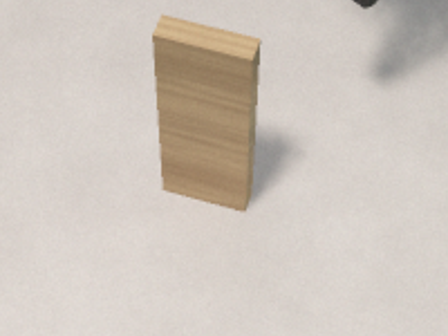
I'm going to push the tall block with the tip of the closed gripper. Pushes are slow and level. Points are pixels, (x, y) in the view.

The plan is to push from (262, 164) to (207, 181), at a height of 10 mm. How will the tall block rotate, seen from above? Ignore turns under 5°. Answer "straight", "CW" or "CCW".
CW
